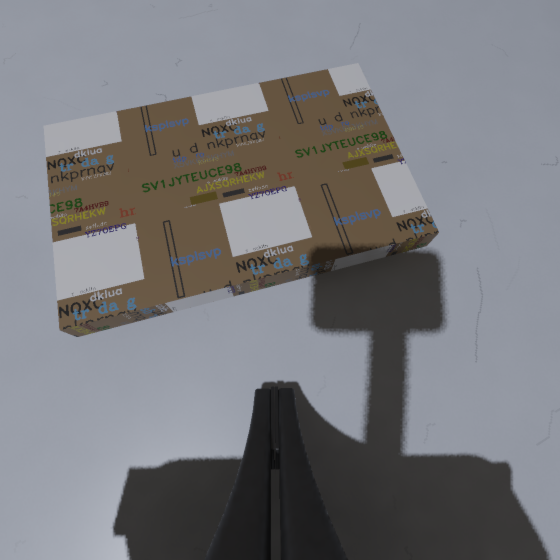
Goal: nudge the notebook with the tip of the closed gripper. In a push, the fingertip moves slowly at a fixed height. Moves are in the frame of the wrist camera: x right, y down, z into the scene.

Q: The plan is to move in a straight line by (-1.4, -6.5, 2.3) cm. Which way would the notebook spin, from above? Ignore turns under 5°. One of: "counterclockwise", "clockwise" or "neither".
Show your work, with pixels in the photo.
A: The push goes from (274, 395) to (243, 230).
In the photo, it goes mostly up.
The center of mass is at (233, 185).
The push's line passes through the center of mass.
Pushing up, through the center of mass, slides it with almost no turn.
Answer: neither

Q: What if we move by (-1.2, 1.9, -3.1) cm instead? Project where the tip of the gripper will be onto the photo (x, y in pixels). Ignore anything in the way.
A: (232, 497)

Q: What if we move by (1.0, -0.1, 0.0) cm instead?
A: (302, 394)
